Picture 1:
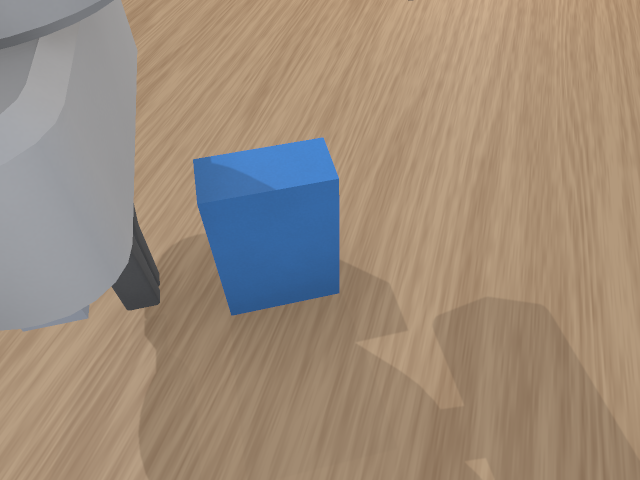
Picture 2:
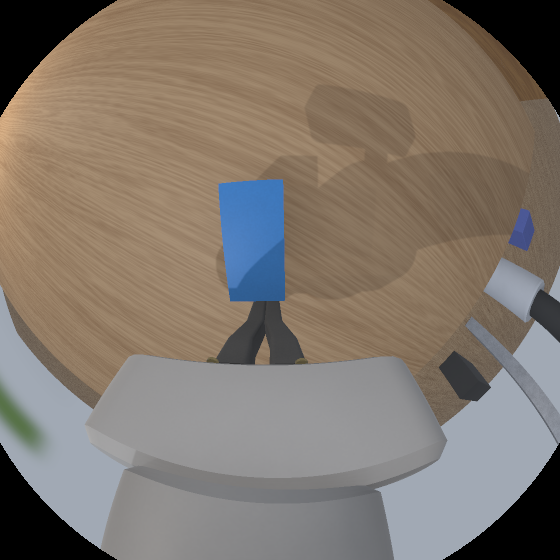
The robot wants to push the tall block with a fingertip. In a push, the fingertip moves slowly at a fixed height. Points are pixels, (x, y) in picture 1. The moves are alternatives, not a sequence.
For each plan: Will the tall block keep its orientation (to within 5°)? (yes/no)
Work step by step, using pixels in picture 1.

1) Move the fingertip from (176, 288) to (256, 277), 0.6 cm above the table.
Center of mass: (274, 233)
The line of the push goes through the center of mass.
That leaves almost no lever to turn it.
Answer: yes

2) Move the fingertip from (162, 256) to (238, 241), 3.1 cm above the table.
Center of mass: (274, 233)
The line of the push goes through the center of mass.
That leaves almost no lever to turn it.
Answer: yes
